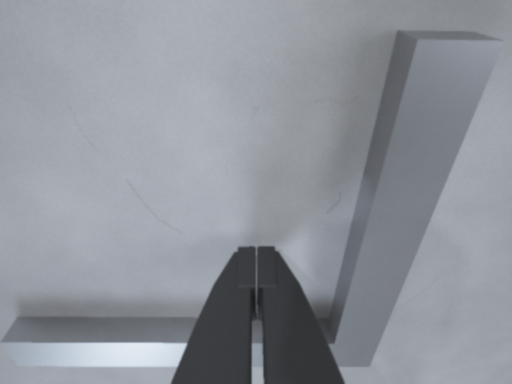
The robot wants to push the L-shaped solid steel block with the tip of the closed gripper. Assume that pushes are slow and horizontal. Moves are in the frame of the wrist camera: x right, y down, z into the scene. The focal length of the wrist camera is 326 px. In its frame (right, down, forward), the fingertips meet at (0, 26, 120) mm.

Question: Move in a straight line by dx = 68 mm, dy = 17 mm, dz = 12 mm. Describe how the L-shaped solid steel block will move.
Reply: It slides, and turns clockwise by about 10° (seen from above).

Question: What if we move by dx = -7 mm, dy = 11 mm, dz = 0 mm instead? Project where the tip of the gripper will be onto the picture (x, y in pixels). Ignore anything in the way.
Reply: (237, 294)

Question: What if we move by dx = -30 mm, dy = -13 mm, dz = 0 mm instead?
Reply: (176, 228)

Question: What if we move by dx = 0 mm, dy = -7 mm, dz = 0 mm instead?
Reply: (256, 243)
